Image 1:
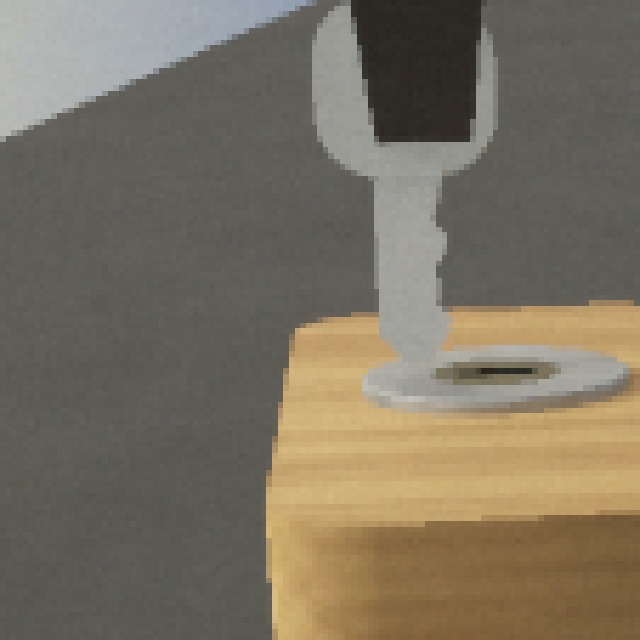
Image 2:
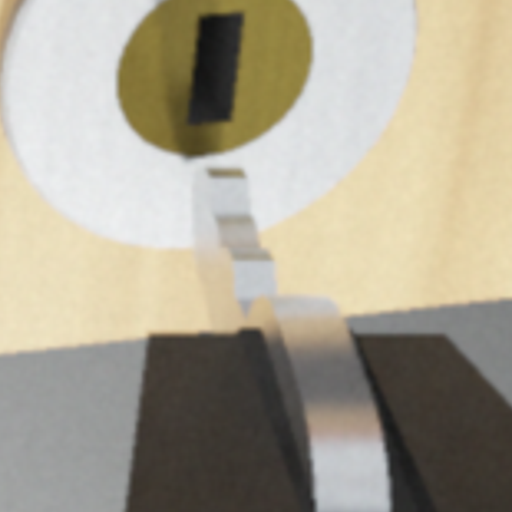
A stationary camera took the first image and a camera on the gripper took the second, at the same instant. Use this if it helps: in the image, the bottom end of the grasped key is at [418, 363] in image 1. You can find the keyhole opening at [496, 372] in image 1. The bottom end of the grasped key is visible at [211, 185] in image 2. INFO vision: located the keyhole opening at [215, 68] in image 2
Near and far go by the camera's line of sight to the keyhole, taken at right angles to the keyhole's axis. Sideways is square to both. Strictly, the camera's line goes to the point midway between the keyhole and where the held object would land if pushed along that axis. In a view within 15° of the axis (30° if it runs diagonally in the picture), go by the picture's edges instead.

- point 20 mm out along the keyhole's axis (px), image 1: [487, 188]
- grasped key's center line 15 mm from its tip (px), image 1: [411, 223]
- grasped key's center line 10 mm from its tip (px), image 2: [237, 276]
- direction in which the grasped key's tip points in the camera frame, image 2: [-0.04, -0.42, 0.91]
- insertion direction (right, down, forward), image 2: [-0.21, -0.41, 0.89]
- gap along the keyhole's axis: 1 mm
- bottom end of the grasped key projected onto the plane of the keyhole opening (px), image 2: [204, 173]
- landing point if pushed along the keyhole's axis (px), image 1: [419, 375]

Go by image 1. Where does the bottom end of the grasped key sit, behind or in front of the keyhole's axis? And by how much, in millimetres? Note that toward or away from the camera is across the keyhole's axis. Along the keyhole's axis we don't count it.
0 mm

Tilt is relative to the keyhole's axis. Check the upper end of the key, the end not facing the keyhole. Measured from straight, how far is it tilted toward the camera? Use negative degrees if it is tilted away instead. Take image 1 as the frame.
-10°

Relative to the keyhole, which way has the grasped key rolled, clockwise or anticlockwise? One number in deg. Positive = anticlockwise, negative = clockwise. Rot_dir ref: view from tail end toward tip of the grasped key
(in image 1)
0
